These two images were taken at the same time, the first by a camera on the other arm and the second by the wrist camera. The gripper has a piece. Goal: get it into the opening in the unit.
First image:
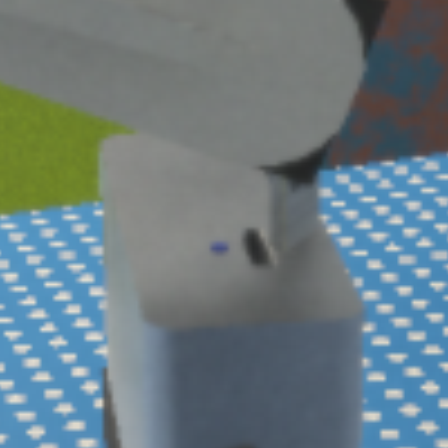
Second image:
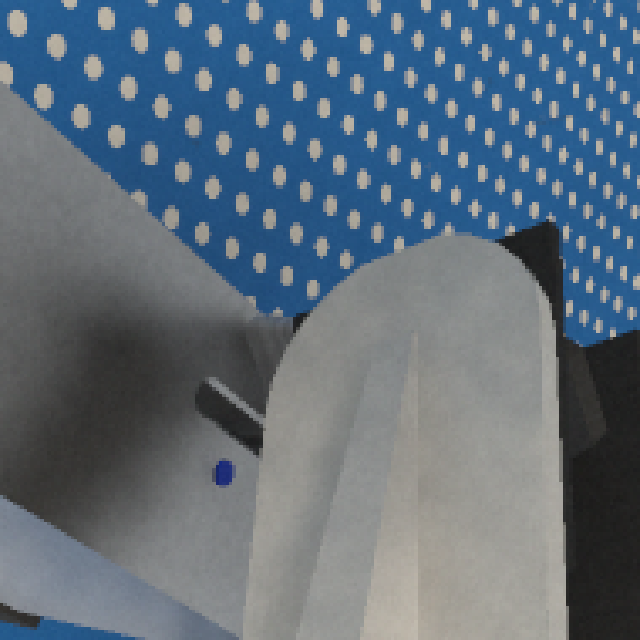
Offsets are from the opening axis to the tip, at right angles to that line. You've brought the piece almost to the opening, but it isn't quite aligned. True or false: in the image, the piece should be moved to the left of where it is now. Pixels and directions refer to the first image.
True

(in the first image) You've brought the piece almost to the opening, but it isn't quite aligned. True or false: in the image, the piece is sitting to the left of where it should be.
False

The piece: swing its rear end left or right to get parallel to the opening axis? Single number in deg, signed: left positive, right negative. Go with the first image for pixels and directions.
-2

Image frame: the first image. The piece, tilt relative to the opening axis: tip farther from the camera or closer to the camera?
closer

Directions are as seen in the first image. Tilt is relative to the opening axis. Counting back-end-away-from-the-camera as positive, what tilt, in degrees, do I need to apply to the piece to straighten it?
-5 degrees

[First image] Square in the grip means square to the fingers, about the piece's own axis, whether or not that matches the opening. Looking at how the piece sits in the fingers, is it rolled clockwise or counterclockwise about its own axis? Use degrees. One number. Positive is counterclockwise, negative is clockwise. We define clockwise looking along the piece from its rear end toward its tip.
-27

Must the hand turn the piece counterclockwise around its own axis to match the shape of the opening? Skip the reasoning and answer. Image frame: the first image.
yes

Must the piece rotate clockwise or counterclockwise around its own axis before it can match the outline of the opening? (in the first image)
counterclockwise
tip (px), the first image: x=296, y=237
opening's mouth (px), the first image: x=257, y=247
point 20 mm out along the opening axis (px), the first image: x=257, y=72
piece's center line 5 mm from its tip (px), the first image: x=295, y=193
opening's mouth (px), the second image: x=241, y=422
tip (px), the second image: x=271, y=376
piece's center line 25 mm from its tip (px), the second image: x=536, y=393
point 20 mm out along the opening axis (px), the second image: x=461, y=448
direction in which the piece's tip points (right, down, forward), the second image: [-0.80, -0.03, 0.60]
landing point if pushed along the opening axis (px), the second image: x=261, y=375
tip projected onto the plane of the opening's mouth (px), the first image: x=296, y=245
